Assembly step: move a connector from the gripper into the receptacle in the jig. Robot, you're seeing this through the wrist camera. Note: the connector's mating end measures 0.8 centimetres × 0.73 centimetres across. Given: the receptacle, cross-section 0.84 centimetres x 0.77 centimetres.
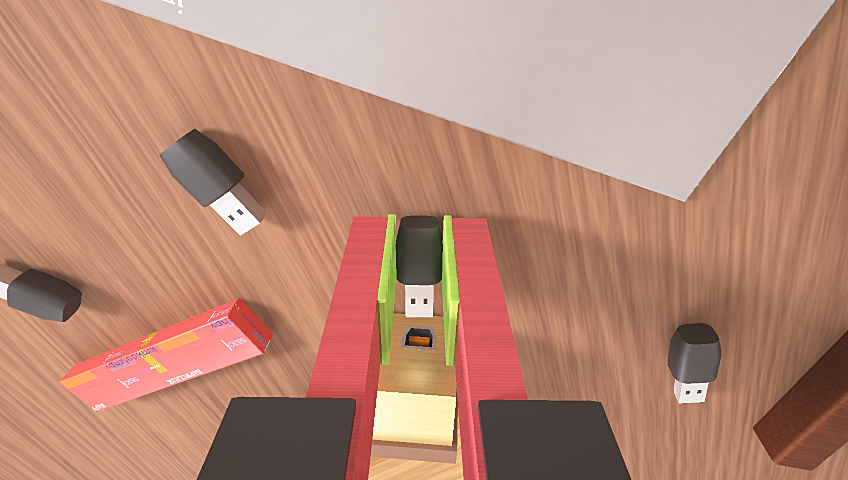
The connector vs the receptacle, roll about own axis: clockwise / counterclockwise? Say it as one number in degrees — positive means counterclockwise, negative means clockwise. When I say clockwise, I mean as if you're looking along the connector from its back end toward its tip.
4
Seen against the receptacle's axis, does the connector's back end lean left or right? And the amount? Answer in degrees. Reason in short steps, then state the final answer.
Tip at (419, 310)
20 mm back along its center line: (419, 251)
If it were straight, that would be at (420, 256)
The difference has a component of 1.2 px left
At about 3.59 px/mm, that's 1.2 / 3.59 = 0.3 mm
Its back end leans asin(0.3 / 20) = 1° that way, so its tip points right
Answer: 1° left
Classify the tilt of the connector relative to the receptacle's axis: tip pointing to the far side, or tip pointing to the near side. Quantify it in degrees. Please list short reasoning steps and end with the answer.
Tip at (419, 310)
20 mm back along its center line: (419, 251)
If it were straight, that would be at (420, 256)
The difference has a component of 5.6 px to the far side
At about 2.05 px/mm, that's 5.6 / 2.05 = 2.7 mm
Its back end leans asin(2.7 / 20) = 8° that way, so its tip points to the near side
Answer: 8° to the near side
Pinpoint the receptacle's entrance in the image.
(419, 337)
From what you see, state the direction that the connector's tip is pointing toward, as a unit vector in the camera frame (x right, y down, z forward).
[0.00, 0.90, 0.43]
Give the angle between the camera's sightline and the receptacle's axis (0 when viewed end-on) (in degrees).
45
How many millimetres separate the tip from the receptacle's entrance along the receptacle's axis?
11.1 mm
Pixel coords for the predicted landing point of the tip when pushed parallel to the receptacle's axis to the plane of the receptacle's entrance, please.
(419, 337)
